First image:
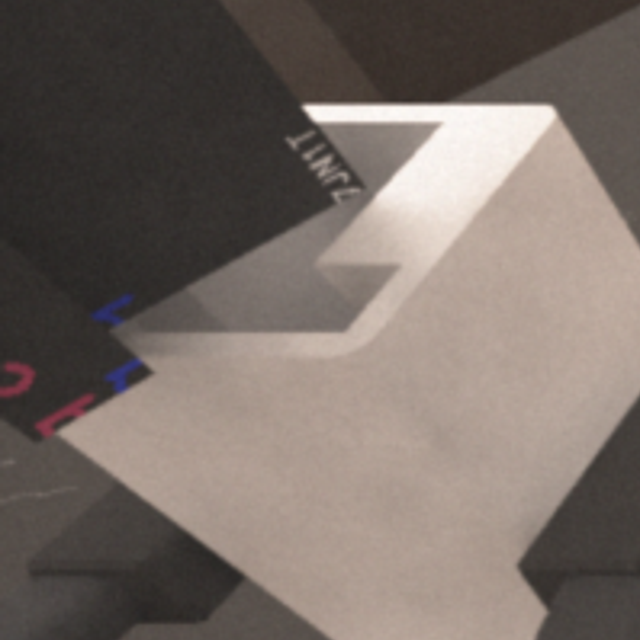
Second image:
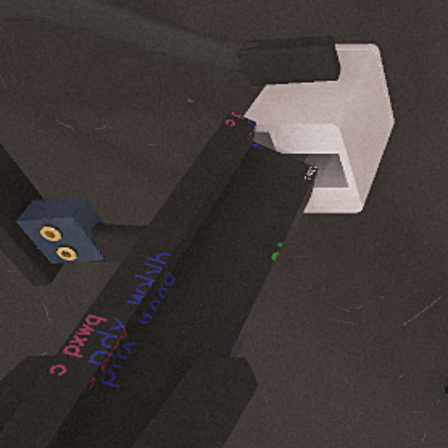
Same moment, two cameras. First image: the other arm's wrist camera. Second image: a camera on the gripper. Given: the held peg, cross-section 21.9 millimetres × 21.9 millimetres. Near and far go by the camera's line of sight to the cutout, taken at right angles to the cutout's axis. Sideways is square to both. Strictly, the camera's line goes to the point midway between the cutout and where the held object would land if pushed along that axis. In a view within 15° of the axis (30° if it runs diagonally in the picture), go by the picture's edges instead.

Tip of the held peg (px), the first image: (147,256)
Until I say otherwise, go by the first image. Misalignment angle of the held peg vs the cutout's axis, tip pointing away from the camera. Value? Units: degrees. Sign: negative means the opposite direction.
2
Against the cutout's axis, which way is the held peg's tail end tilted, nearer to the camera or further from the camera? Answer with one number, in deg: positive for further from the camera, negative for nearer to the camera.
-2
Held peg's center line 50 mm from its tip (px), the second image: (189,310)
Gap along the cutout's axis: 2.2 mm
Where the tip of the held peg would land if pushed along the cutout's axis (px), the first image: (172,280)
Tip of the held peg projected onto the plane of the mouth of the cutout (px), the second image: (274,160)
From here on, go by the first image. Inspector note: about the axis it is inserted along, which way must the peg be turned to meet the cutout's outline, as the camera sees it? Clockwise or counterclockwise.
counterclockwise
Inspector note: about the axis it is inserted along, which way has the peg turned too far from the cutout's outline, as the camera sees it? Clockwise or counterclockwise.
clockwise
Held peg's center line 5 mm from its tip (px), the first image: (87,198)
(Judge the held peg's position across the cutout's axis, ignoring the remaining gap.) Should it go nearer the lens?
No
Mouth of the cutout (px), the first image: (284,216)
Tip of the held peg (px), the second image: (271,165)
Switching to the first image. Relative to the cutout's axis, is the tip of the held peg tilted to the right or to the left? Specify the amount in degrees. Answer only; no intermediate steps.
Left, 1°
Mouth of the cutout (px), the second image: (302,171)
